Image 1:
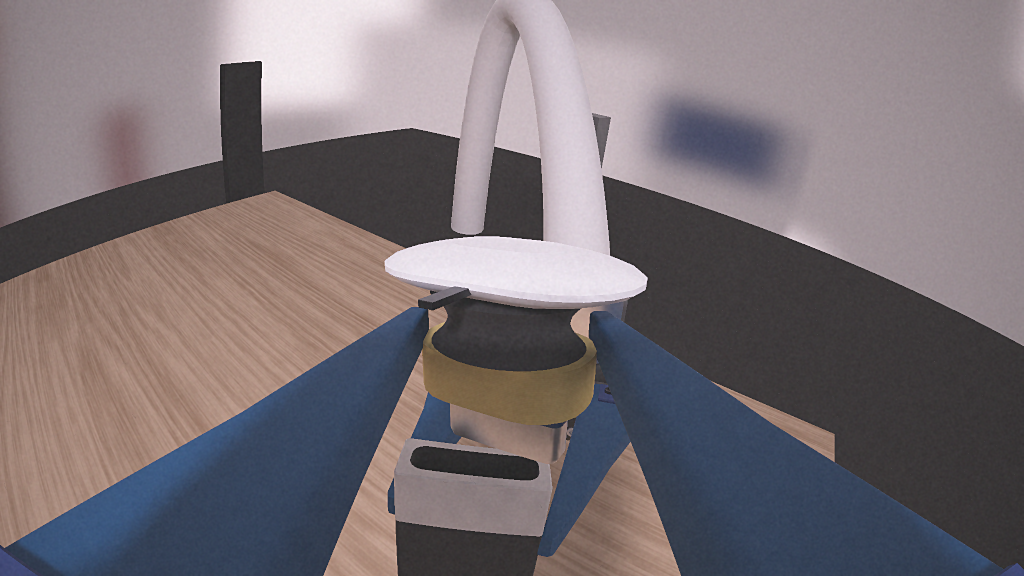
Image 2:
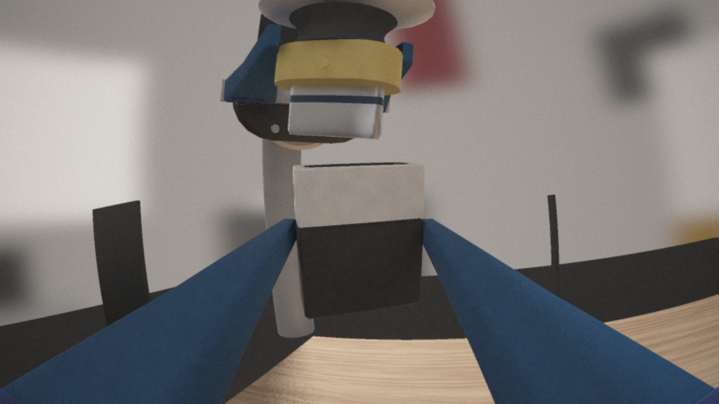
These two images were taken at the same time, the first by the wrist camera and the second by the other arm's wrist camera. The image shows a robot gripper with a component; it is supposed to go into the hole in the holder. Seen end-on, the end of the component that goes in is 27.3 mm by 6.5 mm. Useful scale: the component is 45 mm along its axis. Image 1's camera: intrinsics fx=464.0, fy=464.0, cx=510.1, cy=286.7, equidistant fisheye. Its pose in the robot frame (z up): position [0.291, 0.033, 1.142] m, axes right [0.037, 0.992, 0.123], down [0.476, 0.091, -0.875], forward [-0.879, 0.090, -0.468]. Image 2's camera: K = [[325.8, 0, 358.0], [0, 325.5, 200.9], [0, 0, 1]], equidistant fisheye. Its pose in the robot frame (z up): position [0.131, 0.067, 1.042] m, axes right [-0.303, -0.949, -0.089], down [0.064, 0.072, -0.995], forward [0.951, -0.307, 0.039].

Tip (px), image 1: [505, 442]
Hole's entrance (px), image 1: [475, 463]
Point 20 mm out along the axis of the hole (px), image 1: [482, 390]
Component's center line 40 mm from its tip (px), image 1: [509, 267]
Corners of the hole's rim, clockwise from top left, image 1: [415, 444], [538, 457], [540, 481], [407, 467]
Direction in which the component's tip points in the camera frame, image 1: [-0.02, 0.97, 0.25]
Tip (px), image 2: [333, 136]
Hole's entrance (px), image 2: [357, 164]
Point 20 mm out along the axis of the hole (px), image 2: [355, 95]
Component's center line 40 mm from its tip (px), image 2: [343, 7]
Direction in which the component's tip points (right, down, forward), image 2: [-0.07, 0.98, 0.16]
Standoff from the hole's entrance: 8.2 mm
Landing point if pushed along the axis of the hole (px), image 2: [333, 164]
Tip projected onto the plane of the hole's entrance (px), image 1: [501, 471]
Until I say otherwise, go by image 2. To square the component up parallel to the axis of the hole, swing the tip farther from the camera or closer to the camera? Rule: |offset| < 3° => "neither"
neither
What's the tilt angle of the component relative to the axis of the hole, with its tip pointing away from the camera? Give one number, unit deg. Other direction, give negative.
-1
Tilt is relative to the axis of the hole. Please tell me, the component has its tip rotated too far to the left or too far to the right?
Too far to the left.
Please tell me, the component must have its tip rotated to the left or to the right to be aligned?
To the right.
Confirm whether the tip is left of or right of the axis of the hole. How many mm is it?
Left, 6.7 mm
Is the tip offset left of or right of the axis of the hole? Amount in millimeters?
Left, 6.7 mm
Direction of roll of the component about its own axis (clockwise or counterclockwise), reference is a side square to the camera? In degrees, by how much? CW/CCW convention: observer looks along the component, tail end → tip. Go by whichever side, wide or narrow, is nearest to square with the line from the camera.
Clockwise, 18°
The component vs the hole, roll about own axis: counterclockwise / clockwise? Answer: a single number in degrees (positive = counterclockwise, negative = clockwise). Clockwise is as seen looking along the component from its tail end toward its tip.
-28
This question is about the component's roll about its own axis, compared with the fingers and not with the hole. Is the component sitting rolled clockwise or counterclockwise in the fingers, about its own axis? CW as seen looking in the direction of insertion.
Clockwise
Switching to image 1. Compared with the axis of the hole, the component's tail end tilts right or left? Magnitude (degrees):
Left, 5°
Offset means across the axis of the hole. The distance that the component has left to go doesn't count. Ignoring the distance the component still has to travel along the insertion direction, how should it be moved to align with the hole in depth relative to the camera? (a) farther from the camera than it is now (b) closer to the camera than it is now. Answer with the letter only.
a
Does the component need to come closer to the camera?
No.
